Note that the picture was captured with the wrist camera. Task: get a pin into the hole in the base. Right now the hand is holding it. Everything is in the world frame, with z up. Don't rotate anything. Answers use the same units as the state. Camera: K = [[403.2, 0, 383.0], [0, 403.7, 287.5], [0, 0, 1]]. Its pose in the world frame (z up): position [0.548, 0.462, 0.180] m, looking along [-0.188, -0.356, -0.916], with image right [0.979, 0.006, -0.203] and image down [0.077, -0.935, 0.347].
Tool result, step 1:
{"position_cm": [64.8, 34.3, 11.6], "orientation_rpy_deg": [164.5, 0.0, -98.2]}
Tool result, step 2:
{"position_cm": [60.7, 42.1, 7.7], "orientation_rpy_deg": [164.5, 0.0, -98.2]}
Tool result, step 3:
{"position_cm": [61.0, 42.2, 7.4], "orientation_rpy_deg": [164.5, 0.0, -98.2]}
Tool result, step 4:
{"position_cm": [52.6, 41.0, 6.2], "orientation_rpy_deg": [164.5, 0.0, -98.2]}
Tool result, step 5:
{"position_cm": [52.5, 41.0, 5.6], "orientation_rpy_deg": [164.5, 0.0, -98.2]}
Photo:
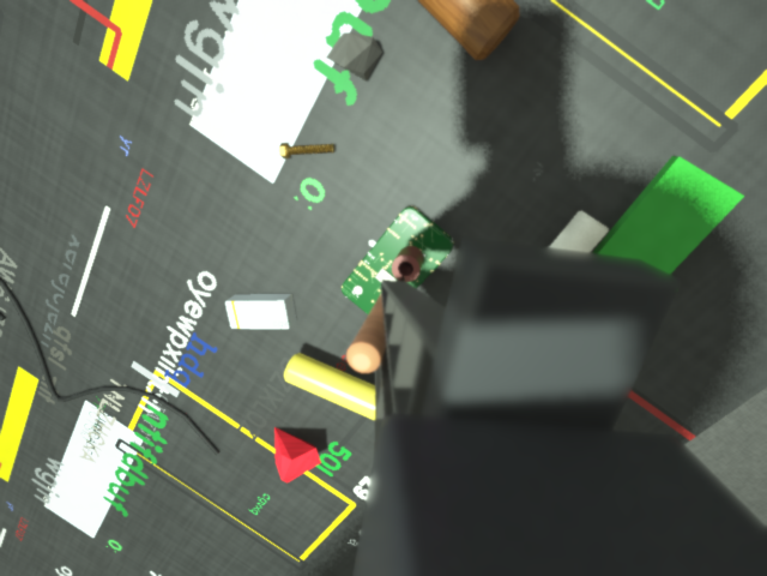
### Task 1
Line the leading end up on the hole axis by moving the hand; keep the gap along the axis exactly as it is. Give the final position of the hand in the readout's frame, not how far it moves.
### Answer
[52.5, 41.0, 5.6]
